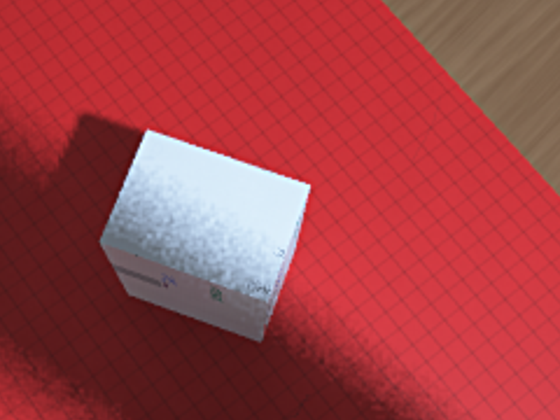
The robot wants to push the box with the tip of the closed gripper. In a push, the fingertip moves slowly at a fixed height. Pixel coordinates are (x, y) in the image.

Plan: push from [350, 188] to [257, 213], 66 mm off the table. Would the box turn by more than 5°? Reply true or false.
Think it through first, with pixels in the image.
In the image, it goes mostly left.
The center of mass is at [209, 245]. Projected to the push's height, it's at [207, 226].
The push's line passes through the center of mass.
Pushing left, through the center of mass, slides it with almost no turn.
Answer: false
